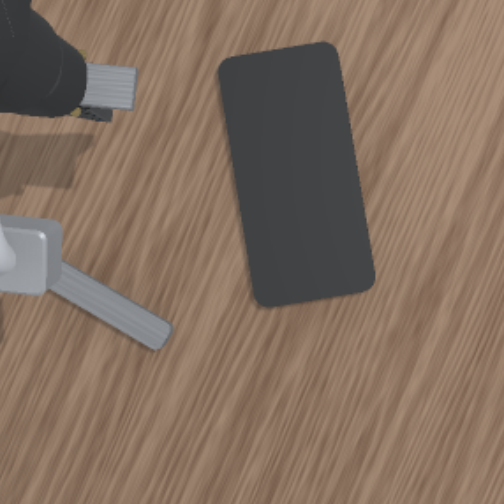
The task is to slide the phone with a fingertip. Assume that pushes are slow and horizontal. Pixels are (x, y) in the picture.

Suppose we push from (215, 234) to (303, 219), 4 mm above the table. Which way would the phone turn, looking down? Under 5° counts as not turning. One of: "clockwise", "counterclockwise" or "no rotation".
counterclockwise

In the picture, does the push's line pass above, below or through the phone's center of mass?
Below it

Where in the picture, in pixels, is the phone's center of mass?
(296, 174)

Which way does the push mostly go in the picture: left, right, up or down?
right
